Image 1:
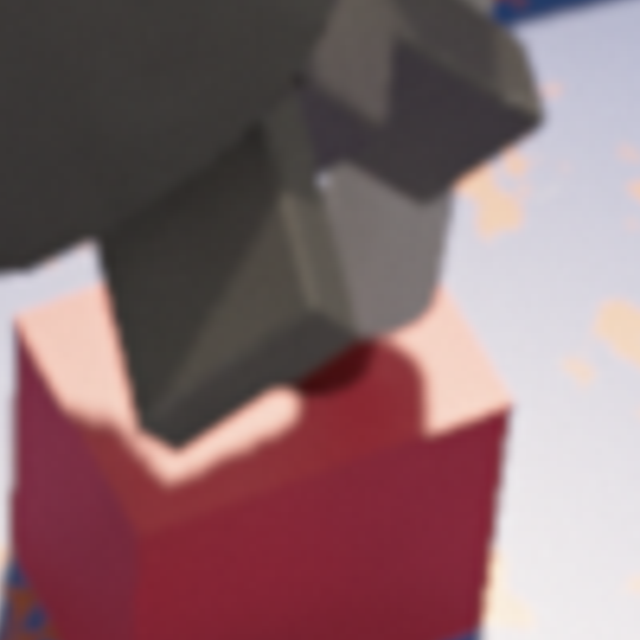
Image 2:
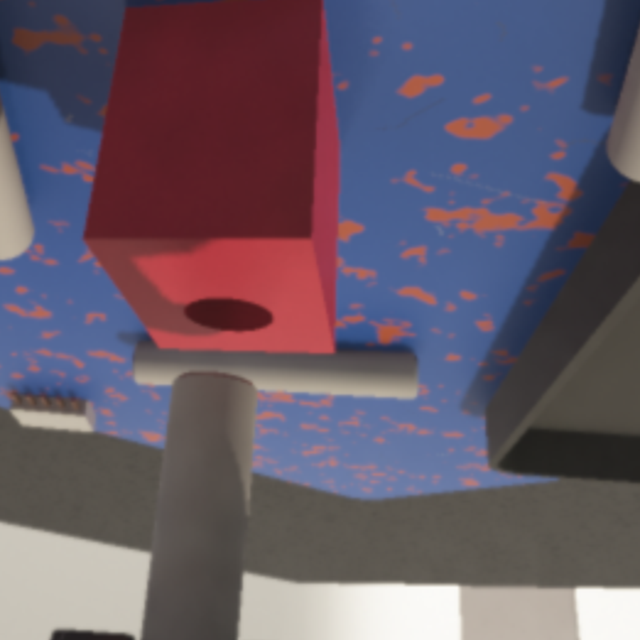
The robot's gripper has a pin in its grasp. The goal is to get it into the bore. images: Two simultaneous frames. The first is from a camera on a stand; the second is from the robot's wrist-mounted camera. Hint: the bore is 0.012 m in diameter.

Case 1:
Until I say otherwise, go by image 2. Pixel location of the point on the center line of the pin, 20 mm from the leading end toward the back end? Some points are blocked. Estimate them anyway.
[199, 539]
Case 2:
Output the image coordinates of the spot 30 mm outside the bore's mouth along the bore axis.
[206, 555]
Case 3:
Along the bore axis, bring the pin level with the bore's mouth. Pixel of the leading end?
[220, 328]
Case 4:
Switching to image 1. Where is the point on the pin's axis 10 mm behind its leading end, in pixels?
[384, 217]
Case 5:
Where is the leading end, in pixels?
[372, 288]
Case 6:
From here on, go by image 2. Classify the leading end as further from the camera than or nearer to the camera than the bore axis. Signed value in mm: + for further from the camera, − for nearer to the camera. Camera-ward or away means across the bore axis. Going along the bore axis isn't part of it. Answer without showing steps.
5.2
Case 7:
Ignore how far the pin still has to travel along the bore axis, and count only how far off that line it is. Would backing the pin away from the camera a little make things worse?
Yes
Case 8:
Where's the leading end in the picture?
[215, 381]
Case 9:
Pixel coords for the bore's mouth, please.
[228, 315]
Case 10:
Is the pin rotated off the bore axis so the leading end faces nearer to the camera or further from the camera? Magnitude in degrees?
2° nearer
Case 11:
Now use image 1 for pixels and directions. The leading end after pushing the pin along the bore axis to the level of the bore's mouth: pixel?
[367, 341]
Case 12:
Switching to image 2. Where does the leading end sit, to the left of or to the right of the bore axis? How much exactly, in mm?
0.9 mm left
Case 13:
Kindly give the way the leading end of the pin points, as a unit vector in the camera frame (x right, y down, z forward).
[0.11, -0.90, 0.42]
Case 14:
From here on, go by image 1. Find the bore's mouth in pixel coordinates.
[307, 342]
